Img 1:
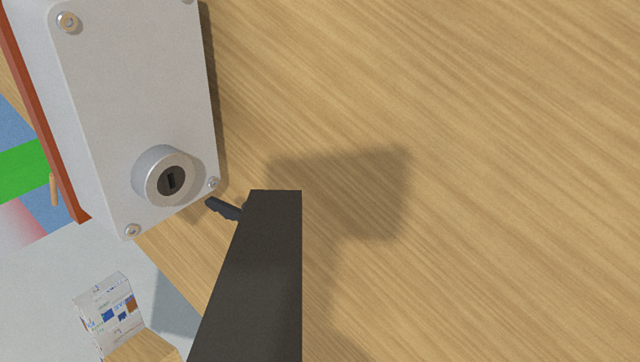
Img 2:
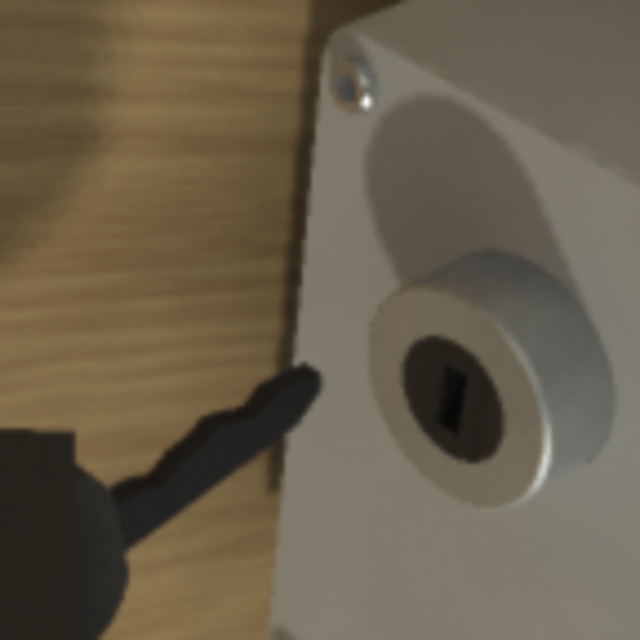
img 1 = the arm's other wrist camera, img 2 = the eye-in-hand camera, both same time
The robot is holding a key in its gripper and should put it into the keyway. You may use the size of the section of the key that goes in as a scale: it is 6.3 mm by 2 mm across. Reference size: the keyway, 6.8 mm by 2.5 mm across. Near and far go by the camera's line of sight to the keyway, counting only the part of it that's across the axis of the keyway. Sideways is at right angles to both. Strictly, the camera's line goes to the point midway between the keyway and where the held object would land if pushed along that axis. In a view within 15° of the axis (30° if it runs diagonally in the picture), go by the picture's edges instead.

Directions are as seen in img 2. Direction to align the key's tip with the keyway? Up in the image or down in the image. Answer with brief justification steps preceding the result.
Tip at (313, 375), keyway at (452, 399)
Gap along the axis ≈ 12.9 mm
Pushed straight in, it lands at (420, 320)
Its miss has a component of 85.0 px up in the image
Scale that way ≈ 11.3 px/mm
Offset = 85.0 / 11.3 = 7.5 mm
So: Down
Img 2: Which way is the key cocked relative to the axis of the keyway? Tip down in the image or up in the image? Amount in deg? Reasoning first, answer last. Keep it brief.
Tip at (313, 375)
20 mm back along its center line: (134, 505)
If it were straight, that would be at (128, 470)
The difference has a component of 33.5 px down in the image
At about 12.47 px/mm, that's 33.5 / 12.47 = 2.7 mm
Its rear end leans asin(2.7 / 20) = 8° that way, so its tip points up in the image
So: Up, 8°
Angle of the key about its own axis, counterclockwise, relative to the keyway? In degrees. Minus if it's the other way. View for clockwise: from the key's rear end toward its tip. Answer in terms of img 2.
1
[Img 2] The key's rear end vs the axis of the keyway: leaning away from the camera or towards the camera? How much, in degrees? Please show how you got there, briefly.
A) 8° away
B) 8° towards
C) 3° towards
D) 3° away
Tip at (313, 375)
20 mm back along its center line: (134, 505)
If it were straight, that would be at (128, 470)
The difference has a component of 15.9 px away from the camera
At about 5.97 px/mm, that's 15.9 / 5.97 = 2.7 mm
Its rear end leans asin(2.7 / 20) = 8° that way, so its tip points towards the camera
So: A
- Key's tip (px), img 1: (206, 201)
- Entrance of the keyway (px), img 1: (171, 180)
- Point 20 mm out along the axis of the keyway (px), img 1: (207, 204)
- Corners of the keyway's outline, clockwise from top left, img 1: (166, 175), (172, 171), (175, 186), (170, 189)
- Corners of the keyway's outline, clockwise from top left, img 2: (446, 362), (467, 376), (457, 436), (437, 421)
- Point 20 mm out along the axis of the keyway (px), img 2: (285, 491)
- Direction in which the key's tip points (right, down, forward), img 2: [0.75, -0.53, 0.39]
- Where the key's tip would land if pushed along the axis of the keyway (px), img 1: (184, 187)
